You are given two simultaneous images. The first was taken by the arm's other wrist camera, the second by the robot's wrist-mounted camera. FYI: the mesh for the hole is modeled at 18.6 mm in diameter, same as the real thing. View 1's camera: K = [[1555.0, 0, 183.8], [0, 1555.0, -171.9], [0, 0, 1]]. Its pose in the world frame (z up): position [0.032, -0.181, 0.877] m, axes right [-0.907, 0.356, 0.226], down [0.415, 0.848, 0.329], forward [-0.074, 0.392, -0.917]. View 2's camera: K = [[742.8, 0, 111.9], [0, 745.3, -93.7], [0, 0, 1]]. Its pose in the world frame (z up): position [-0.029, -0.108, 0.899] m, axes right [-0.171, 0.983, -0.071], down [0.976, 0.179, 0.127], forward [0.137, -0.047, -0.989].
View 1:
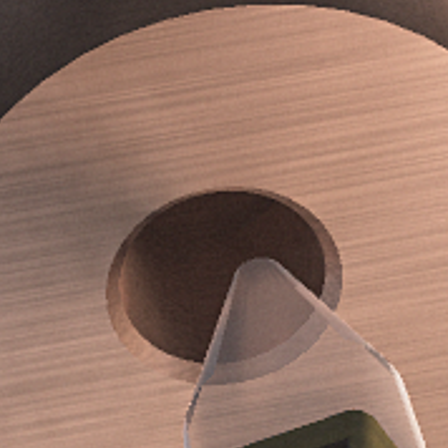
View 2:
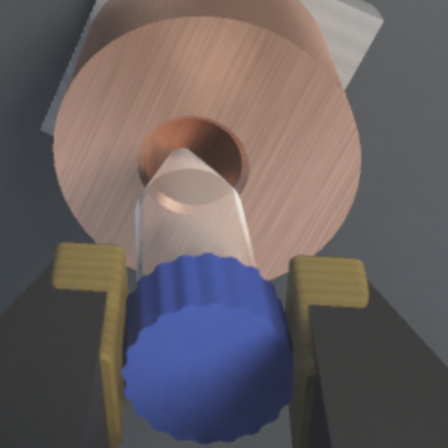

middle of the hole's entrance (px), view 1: (225, 288)
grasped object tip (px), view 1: (258, 277)
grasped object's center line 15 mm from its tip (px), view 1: (293, 414)
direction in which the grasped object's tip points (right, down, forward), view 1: [-0.14, -0.45, 0.88]
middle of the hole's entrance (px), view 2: (192, 166)
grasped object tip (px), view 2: (181, 158)
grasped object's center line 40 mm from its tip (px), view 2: (205, 337)
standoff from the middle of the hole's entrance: 3.9 mm
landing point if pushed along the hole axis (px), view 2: (182, 146)
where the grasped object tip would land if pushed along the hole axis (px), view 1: (252, 249)
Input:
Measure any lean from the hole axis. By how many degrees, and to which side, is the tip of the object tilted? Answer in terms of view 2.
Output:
6° to the left
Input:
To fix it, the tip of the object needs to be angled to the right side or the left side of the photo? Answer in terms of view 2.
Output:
It needs to be angled to the right side.
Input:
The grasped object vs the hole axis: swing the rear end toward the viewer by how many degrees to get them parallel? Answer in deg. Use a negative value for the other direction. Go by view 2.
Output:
1
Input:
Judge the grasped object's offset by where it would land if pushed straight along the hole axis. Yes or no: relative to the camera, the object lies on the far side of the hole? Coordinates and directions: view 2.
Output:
No
